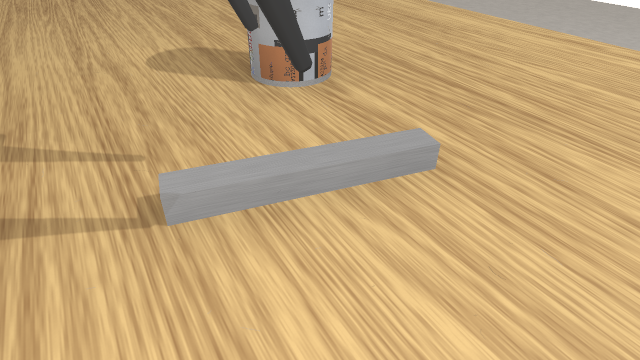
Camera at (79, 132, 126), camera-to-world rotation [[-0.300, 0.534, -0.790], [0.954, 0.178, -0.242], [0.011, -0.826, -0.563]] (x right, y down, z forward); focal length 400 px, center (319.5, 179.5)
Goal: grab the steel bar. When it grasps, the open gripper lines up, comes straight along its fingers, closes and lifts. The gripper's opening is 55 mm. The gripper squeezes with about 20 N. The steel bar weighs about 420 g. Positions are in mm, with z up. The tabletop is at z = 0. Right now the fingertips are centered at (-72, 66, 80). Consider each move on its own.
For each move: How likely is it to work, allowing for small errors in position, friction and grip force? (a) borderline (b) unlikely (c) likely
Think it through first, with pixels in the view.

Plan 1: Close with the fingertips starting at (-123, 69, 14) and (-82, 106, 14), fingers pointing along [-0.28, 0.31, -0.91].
Open fingertips: (318, 136) and (365, 185)
Their height above the table: 14 mm
Way in: clear.
The fingers overlap it by 5 mm from their tips.
Width at the pads: 21 mm
Once gripped, the pads press on it about 5° from head-on.
Weight: about 420 g
Center of mass: (309, 171)
The pads can hold that.
Answer: c

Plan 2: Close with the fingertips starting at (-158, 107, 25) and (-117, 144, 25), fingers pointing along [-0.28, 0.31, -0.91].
Open fingertips: (394, 104) and (453, 143)
Their height above the table: 25 mm
Way in: clear.
Between the pads: nothing. They close 8 mm short of it.
Answer: b

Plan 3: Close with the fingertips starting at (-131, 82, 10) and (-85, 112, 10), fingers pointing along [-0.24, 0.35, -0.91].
Open fingertips: (343, 139) and (379, 190)
Their height above the table: 10 mm
Way in: clear.
The fingers overlap it by 9 mm from their tips.
Width at the pads: 20 mm
Once gripped, the pads press on it head-on.
Weight: about 420 g
Center of mass: (309, 171)
The pads can hold that.
Answer: c

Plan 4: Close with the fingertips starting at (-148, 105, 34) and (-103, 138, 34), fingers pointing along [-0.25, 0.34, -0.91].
Open fingertips: (390, 96) and (442, 138)
Their height above the table: 34 mm
Way in: clear.
Between the pads: nothing. They close 18 mm short of it.
Answer: b

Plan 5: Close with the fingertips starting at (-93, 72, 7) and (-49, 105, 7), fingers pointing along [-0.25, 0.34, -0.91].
Open fingertips: (307, 173) and (345, 239)
Their height above the table: 7 mm
Way in: a finger hits the steel bar at (293, 158).
Answer: b
